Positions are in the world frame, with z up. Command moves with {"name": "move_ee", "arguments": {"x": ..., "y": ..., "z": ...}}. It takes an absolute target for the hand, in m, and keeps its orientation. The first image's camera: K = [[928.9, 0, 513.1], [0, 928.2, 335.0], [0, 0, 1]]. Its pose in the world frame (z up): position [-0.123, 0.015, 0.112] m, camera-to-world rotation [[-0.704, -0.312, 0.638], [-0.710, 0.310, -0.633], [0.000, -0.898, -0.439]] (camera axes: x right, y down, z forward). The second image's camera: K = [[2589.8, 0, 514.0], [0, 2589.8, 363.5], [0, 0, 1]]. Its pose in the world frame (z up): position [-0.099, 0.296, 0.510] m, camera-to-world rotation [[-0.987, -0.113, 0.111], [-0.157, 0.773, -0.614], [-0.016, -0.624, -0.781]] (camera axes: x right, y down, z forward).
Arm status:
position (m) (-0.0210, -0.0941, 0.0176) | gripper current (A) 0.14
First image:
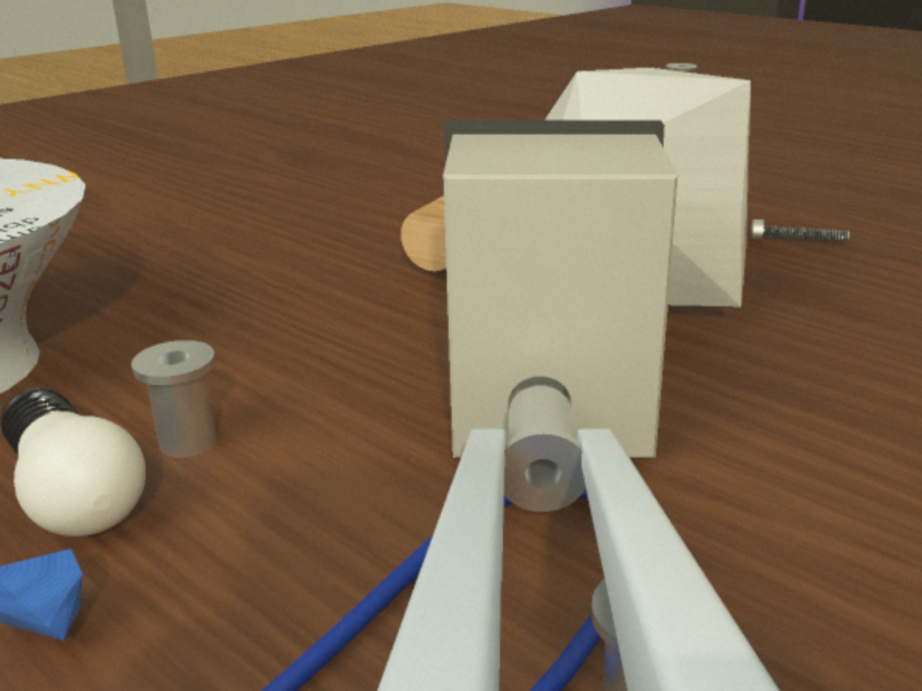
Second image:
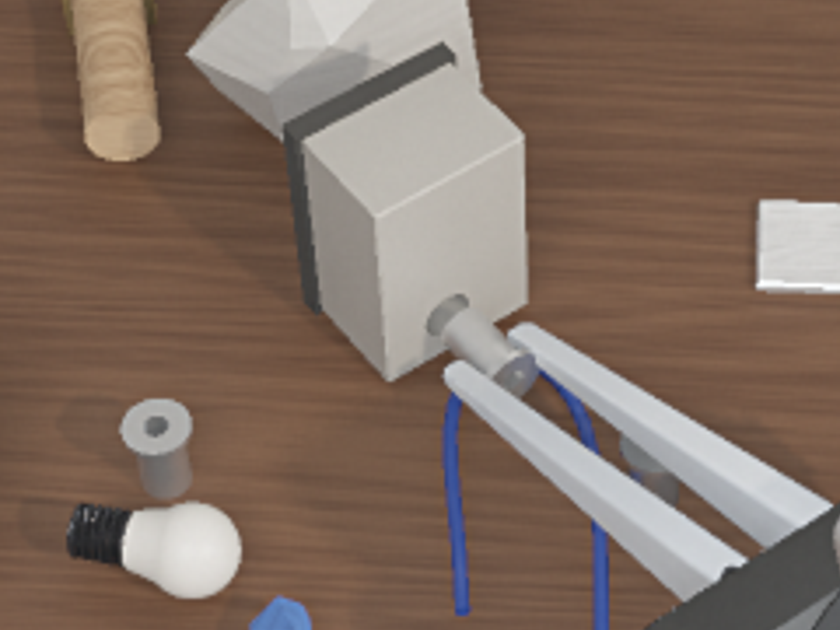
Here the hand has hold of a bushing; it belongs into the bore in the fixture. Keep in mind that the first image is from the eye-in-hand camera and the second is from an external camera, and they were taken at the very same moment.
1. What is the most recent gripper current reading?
0.14 A
